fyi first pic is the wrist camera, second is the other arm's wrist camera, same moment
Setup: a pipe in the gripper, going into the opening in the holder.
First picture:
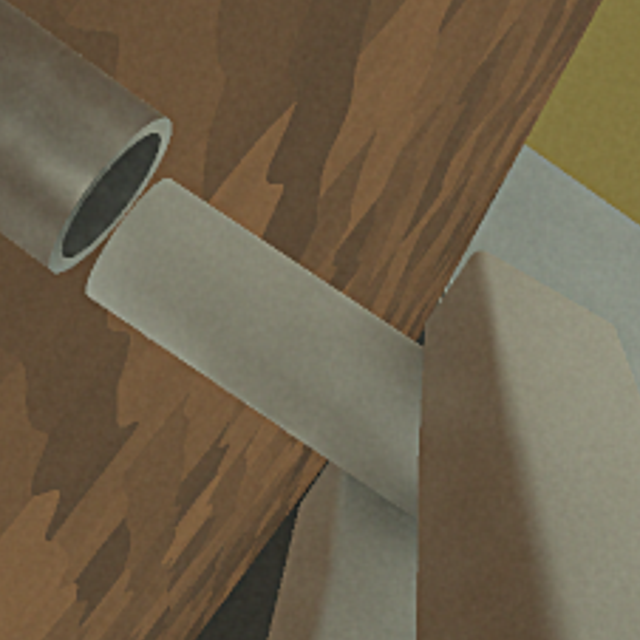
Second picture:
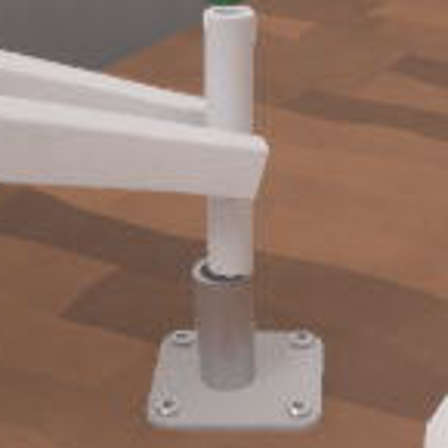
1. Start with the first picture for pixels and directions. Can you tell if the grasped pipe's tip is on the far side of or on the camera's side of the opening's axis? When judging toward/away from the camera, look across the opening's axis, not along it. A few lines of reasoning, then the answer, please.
The first picture: tip at (129, 237), opening at (112, 195)
The second picture: tip at (230, 265), opening at (222, 269)
Let g be the gap along the axis, d the offset away from the first picture's camera, and s the offset downward in the first picture
s ≈ 1.7 mm
In the first picture it looks 2.9 mm out along the axis: 0.97 g + 0.24 d = 2.9
In the second picture it looks 1.9 mm across the axis (right is positive): 0.95 d - 0.3 s = 1.9
Solving: g = 2.4 mm, d = 2.5 mm
So: Far side

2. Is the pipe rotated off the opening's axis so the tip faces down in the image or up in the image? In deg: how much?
Down, 2°

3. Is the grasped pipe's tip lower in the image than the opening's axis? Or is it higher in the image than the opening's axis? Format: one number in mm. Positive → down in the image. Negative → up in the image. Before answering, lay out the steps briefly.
Tip at (129, 237), opening at (112, 195)
Gap along the axis ≈ 2.4 mm
Pushed straight in, it lands at (104, 218)
Its miss has a component of 23.1 px down in the image
Scale that way ≈ 13.49 px/mm
Offset = 23.1 / 13.49 = 1.7 mm
So: 1.7

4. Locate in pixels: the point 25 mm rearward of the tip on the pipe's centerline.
(405, 423)

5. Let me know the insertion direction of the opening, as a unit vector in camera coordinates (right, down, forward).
[-0.81, -0.58, 0.11]

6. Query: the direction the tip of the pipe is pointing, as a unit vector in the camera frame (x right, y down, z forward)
[-0.83, -0.54, 0.10]

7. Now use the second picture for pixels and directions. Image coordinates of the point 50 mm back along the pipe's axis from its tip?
(229, 60)

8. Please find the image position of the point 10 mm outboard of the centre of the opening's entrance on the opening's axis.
(221, 232)

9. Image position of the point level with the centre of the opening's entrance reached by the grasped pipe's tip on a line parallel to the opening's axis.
(231, 274)
